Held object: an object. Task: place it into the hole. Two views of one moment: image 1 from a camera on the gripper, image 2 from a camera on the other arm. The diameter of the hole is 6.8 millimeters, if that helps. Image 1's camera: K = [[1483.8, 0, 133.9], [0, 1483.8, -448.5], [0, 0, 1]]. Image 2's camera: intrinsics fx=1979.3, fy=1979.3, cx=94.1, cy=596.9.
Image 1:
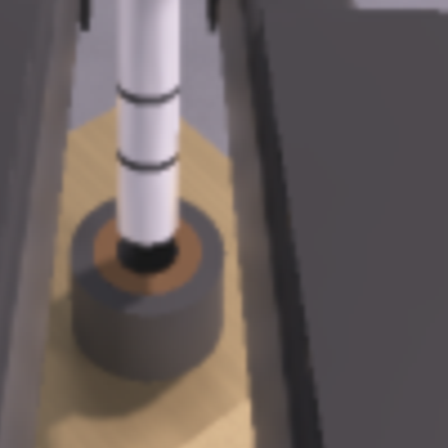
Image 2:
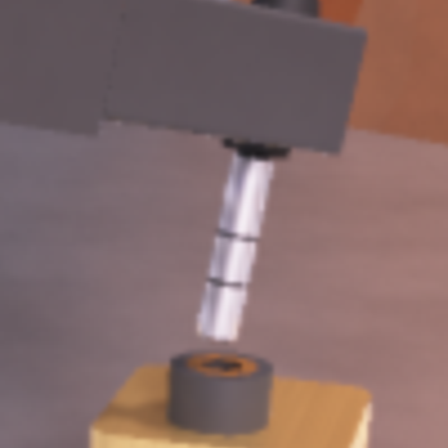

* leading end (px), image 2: (214, 340)
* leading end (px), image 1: (146, 232)
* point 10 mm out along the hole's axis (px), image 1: (147, 177)
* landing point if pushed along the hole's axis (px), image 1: (146, 264)
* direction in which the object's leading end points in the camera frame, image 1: [-0.01, 0.98, 0.18]
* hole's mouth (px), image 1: (147, 250)
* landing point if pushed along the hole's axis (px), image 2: (213, 366)
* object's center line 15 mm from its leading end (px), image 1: (148, 102)
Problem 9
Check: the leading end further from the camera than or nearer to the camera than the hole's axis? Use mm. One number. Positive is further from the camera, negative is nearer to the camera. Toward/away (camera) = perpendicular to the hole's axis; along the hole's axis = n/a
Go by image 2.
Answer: -1.2
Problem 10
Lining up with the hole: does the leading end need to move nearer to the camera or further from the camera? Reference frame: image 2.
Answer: further
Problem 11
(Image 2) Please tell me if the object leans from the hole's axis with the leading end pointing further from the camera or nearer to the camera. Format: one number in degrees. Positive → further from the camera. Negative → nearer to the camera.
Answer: -6.5
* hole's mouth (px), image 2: (221, 365)
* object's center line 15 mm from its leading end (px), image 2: (234, 247)
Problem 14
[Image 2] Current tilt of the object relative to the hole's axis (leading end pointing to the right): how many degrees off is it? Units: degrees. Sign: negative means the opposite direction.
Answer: -7.8
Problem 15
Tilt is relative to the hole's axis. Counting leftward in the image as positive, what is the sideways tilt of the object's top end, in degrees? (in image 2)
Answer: -7.8°
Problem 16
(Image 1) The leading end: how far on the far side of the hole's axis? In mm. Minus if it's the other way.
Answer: -1.8
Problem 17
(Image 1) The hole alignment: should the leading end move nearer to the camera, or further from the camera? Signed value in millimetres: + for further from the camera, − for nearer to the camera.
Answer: 1.8
